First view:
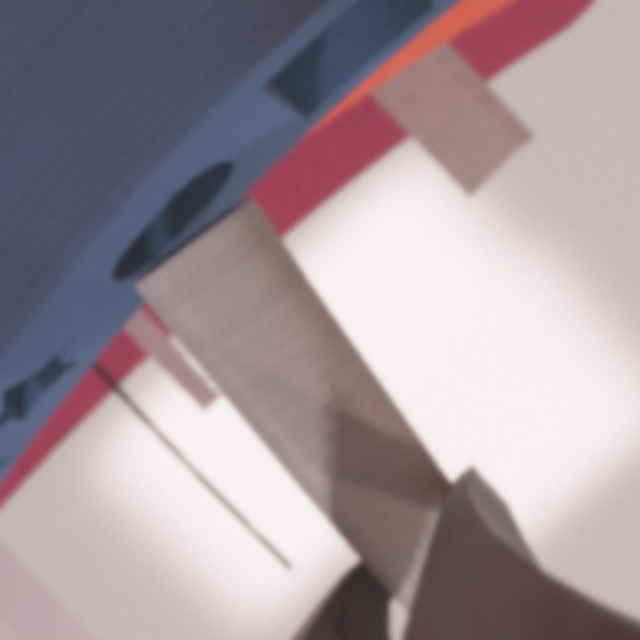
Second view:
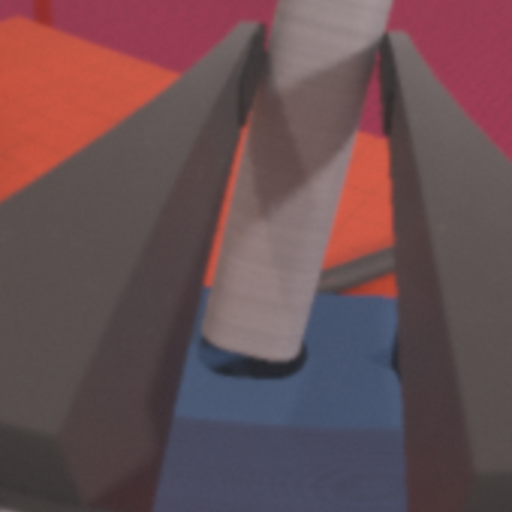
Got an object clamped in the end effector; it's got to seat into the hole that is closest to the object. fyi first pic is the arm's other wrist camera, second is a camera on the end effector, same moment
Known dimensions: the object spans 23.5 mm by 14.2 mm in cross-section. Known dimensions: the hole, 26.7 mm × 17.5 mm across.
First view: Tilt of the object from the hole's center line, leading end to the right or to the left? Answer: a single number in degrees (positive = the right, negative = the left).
6.2
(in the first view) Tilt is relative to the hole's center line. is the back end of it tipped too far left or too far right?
left
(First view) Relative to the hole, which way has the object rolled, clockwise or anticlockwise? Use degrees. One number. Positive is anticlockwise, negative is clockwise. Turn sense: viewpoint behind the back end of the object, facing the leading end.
-1.4
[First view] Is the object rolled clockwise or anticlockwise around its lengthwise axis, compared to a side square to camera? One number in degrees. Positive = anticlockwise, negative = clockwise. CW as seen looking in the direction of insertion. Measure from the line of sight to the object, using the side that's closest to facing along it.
14.8
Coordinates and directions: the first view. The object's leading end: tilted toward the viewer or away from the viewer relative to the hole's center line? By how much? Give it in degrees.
19.0° toward
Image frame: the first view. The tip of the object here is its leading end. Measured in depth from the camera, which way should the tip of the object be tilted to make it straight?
Away from the camera
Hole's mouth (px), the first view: (172, 221)
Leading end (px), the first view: (191, 239)
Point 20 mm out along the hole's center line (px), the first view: (254, 310)
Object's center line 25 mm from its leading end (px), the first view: (280, 357)
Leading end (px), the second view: (250, 339)
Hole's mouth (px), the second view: (252, 351)
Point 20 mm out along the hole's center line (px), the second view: (250, 293)
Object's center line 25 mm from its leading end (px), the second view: (272, 248)
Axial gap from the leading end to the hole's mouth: 4.4 mm
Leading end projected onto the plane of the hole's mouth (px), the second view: (250, 351)
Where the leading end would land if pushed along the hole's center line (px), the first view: (173, 220)
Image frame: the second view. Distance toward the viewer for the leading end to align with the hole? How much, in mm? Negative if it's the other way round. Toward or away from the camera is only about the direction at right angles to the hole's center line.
0.1
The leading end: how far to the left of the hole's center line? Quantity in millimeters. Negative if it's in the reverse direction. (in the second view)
0.4
